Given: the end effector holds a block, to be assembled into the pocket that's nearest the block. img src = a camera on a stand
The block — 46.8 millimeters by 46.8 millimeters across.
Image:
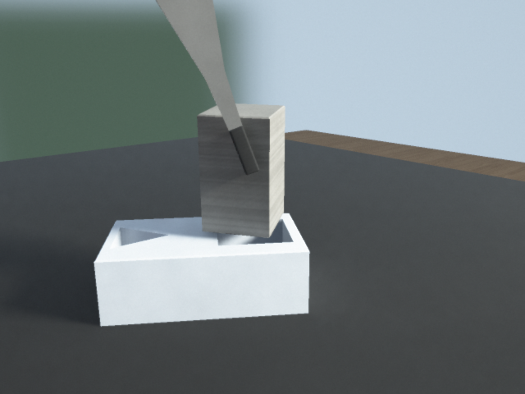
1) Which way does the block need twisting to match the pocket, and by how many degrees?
Counterclockwise, 20°
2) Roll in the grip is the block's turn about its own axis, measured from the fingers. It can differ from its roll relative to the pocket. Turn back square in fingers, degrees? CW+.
-20°
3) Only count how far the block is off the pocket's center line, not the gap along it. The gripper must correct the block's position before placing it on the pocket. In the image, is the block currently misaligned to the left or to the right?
To the left
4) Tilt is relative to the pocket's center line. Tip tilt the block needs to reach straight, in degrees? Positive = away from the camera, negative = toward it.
-4°
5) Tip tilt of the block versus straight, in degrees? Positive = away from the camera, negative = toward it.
+4°
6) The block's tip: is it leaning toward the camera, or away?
away
